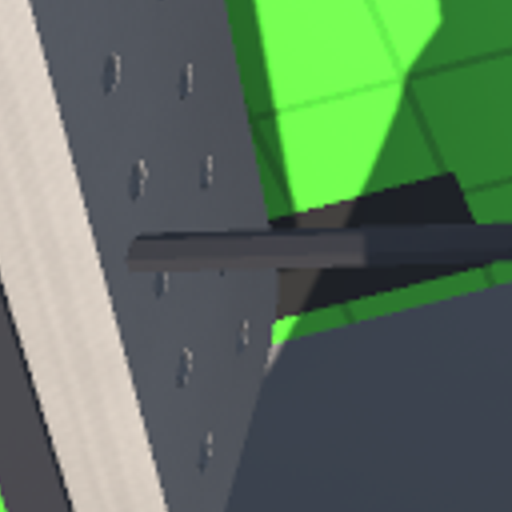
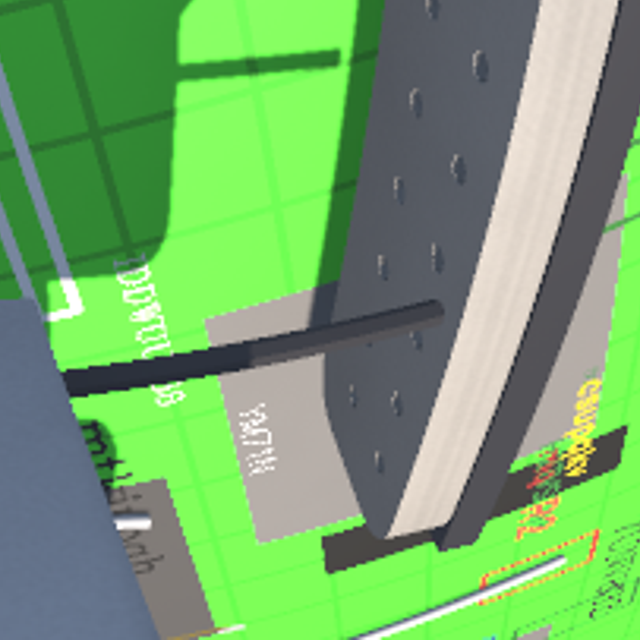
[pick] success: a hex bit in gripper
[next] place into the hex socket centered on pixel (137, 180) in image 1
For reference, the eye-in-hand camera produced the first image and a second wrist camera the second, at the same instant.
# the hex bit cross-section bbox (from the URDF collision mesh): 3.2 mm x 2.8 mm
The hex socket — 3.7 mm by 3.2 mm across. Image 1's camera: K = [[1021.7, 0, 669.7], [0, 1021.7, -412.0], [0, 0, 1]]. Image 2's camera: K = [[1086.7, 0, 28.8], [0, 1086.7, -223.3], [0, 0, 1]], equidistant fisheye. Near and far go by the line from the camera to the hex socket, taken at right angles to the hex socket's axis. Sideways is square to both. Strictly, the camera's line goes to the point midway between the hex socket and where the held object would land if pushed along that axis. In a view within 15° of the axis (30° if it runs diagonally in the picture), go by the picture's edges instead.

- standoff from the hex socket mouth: 3.0 mm
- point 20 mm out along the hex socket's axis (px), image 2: (275, 286)
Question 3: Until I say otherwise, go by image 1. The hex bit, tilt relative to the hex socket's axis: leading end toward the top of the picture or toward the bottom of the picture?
up
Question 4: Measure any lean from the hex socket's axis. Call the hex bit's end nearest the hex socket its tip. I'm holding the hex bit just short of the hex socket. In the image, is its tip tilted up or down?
Up
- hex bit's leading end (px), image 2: (439, 311)
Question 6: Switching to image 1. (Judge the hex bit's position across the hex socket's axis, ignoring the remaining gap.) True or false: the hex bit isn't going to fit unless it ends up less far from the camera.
False
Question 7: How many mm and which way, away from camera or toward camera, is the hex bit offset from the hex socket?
5.5 mm toward the camera.
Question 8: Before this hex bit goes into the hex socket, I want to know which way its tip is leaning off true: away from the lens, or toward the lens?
Away from the lens
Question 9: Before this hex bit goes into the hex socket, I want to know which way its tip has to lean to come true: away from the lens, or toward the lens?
Toward the lens
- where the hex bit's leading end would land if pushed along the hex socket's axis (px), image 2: (463, 306)
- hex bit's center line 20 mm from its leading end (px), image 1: (342, 246)
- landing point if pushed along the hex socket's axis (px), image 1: (100, 256)
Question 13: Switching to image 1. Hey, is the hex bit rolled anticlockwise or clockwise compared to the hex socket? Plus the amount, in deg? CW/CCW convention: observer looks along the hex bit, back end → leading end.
Unclear from this view: somewhere between 10.0° clockwise and 19.0° anticlockwise. I'd look again from closer, or from another side.
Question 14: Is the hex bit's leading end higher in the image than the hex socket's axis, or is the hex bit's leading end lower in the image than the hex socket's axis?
lower
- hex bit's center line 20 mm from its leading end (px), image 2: (270, 350)
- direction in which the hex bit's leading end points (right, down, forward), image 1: [-1.00, 0.03, 0.00]
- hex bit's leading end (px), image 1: (133, 253)
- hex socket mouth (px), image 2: (437, 259)
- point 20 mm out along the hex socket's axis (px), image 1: (334, 164)
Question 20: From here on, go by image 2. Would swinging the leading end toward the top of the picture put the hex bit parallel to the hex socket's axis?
no
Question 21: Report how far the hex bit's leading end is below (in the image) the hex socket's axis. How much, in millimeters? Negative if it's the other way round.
6.1
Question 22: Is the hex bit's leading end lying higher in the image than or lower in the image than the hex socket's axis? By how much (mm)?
6.1 mm lower
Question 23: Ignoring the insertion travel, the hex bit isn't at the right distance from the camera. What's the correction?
Move it farther from the camera.
